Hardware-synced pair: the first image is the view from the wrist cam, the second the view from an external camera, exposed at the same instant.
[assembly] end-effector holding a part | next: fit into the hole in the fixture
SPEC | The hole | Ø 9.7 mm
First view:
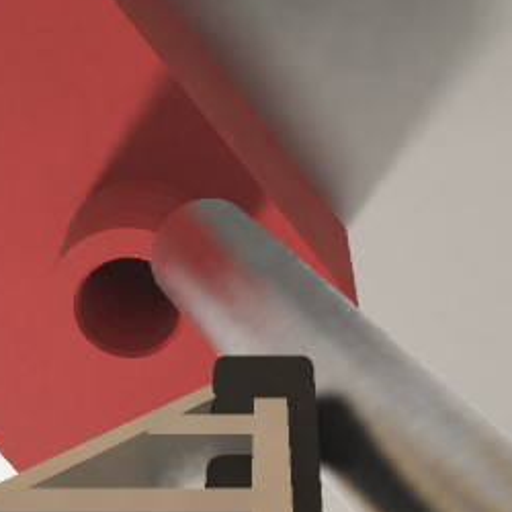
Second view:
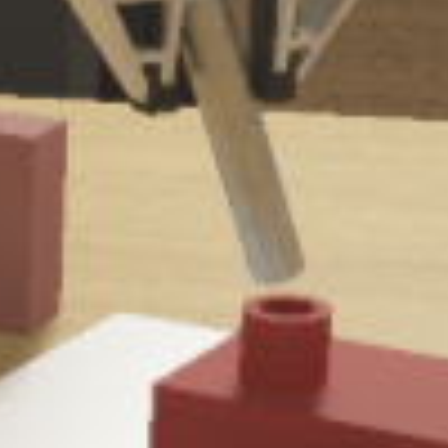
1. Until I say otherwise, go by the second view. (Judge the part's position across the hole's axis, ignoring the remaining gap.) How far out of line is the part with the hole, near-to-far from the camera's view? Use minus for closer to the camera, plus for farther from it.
-12 mm

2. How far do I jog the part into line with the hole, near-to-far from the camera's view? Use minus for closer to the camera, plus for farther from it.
+12 mm

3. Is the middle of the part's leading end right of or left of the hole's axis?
left

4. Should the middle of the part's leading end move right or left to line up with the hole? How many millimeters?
2 mm right

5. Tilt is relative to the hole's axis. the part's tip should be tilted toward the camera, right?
yes

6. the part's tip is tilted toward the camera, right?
no
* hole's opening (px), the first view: (129, 307)
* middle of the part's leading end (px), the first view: (204, 252)
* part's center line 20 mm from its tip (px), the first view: (296, 343)
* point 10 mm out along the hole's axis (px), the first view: (118, 355)
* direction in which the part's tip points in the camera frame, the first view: [-0.36, -0.26, 0.89]
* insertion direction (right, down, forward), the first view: [0.00, -0.32, 0.95]
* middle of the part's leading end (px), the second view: (278, 270)
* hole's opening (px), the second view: (287, 307)
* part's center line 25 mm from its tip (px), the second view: (240, 145)
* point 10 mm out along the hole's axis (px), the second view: (290, 252)
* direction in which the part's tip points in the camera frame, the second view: [0.36, 0.80, 0.49]
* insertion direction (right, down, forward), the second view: [0.02, 0.92, 0.39]
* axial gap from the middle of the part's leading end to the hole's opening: 10 mm
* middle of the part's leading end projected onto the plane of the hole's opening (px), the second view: (274, 328)
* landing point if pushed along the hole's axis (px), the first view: (209, 209)
